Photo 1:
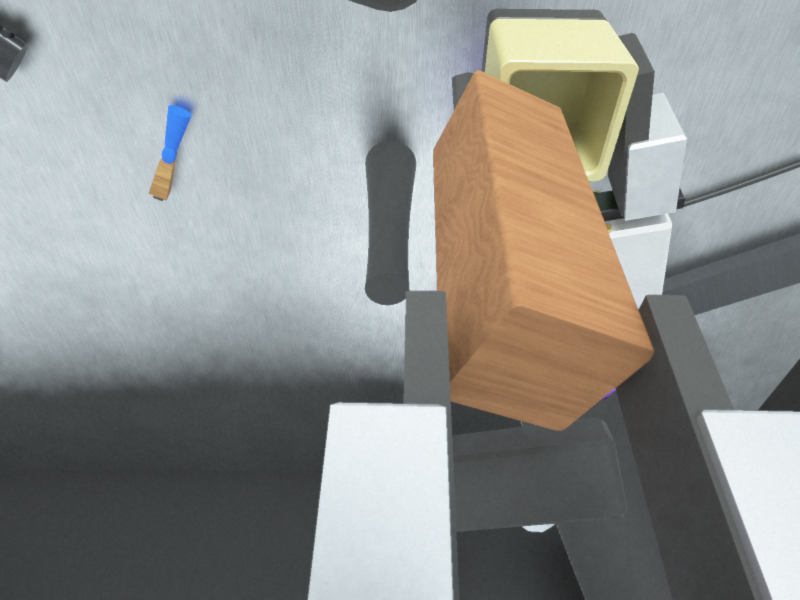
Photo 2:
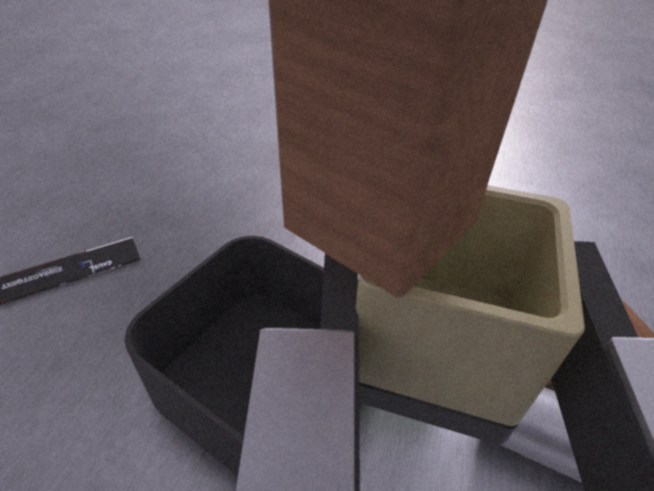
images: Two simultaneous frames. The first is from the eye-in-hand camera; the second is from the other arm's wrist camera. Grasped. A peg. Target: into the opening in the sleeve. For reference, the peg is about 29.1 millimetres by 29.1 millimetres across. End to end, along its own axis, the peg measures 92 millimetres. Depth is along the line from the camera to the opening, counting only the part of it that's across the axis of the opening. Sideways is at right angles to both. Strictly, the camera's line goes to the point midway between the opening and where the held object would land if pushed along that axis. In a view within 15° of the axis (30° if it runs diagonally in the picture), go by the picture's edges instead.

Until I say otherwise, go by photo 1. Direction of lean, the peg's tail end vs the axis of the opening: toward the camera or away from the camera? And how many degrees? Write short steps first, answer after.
Tip at (494, 132)
50 mm back along its center line: (514, 234)
If it were straight, that would be at (514, 234)
The difference has a component of 0.0 px toward the camera
At about 3.23 px/mm, that's 0.0 / 3.23 = 0.0 mm
Its tail end leans asin(0.0 / 50) = 0° that way
Answer: 0°
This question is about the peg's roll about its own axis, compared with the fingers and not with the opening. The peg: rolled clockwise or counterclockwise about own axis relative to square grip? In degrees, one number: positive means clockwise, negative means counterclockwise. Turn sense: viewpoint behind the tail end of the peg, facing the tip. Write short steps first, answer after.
Across its tip, its midline runs from (452, 113) to (535, 149)
Square in the fingers, that would run from (447, 131) to (542, 132)
So it's rolled about 23° clockwise
Answer: +23
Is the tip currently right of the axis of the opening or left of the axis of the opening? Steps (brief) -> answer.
Tip at (494, 132), opening at (557, 126)
Gap along the axis ≈ 0.4 mm
Pushed straight in, it lands at (494, 131)
Its miss has a component of 61.6 px left
Scale that way ≈ 3.45 px/mm
Offset = 61.6 / 3.45 = 17.9 mm
Answer: left
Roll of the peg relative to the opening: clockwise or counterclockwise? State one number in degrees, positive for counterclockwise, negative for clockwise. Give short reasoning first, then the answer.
Across its tip, its midline runs from (452, 113) to (535, 149)
Matched to the opening, that would run from (447, 131) to (542, 132)
So it's rolled about 23° clockwise
Answer: -23
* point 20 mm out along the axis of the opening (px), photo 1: (569, 161)
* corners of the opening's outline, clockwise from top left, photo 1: (511, 72), (626, 73), (596, 173), (496, 171)
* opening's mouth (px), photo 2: (473, 236)
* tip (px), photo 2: (381, 221)
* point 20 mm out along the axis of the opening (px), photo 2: (502, 149)
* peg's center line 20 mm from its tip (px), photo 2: (392, 134)
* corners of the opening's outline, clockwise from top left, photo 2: (408, 177), (554, 204), (564, 318), (377, 274)
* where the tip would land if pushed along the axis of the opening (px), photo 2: (381, 223)
